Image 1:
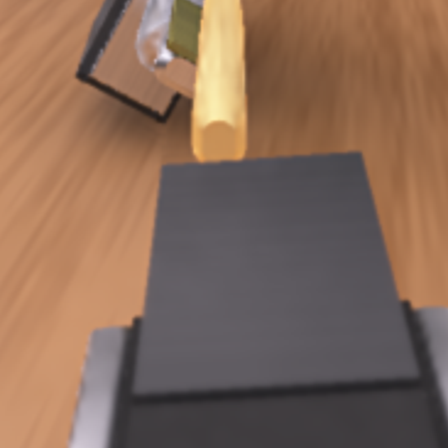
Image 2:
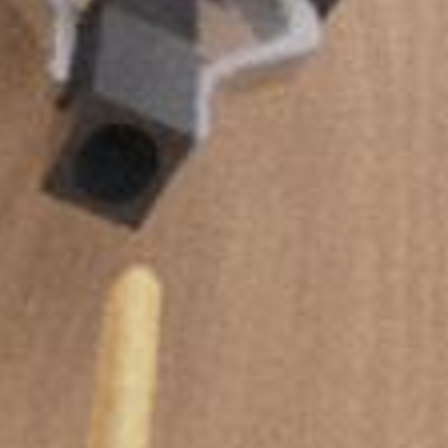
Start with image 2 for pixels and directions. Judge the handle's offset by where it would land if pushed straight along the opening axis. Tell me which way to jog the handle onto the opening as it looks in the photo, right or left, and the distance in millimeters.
Left, 4.0 millimeters

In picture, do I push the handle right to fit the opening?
No

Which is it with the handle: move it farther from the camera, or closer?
Move it closer to the camera, 1.6 mm.

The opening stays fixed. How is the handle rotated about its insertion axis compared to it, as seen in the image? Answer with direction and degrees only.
counterclockwise 3 degrees

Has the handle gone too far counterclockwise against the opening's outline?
Yes

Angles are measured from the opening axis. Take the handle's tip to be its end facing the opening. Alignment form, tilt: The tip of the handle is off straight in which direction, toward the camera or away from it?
The tip is off straight by 2° toward the camera.
